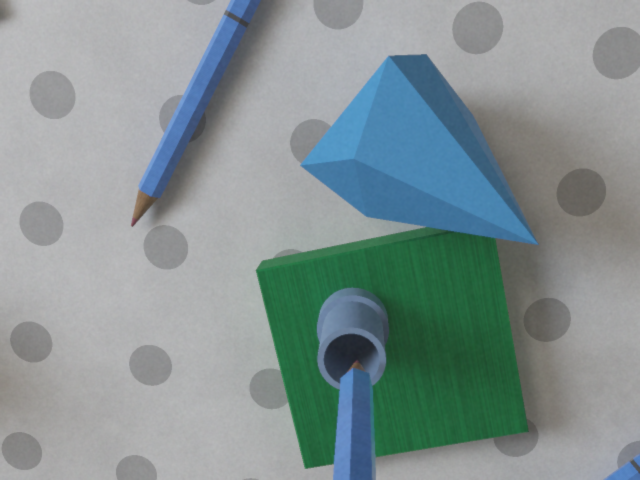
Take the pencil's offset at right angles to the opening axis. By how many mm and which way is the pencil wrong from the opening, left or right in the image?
2 mm right

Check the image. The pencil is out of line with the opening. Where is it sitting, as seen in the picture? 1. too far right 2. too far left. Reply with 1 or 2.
1
